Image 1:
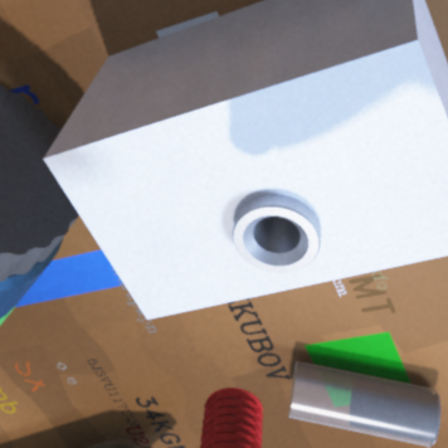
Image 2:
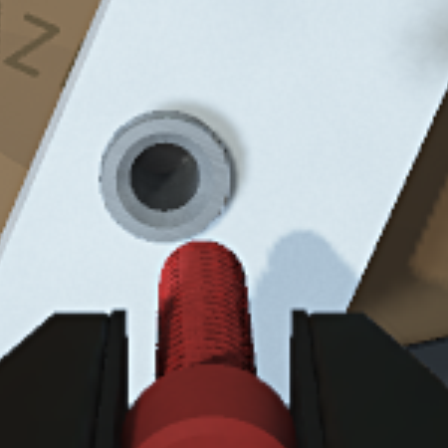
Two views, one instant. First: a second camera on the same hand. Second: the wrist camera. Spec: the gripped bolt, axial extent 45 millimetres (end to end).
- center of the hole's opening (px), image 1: (275, 241)
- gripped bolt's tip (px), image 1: (234, 406)
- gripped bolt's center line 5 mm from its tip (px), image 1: (232, 432)
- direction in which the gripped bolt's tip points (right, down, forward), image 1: [0.09, -0.46, 0.88]
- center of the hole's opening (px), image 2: (165, 180)
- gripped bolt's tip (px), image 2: (202, 278)
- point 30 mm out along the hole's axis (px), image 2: (170, 242)
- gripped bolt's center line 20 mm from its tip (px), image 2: (205, 361)
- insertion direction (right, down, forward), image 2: [-0.06, -0.12, 0.99]
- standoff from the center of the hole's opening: 44.2 mm
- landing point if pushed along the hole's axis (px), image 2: (186, 179)
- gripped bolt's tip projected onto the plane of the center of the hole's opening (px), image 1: (264, 232)
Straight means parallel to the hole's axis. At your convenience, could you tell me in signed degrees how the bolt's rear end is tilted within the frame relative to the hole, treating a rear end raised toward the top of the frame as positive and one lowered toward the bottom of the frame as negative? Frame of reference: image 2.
-5°
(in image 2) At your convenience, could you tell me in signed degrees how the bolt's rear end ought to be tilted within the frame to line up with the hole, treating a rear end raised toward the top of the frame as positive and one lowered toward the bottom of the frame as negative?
+5°
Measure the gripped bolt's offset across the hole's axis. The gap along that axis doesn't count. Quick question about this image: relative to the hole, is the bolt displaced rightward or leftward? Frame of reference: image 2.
It's displaced rightward.
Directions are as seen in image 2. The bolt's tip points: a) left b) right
b
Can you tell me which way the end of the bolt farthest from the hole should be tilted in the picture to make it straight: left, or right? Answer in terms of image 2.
Right
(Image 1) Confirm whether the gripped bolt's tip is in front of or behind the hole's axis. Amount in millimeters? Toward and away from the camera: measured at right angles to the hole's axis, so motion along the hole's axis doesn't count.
1.8 mm in front
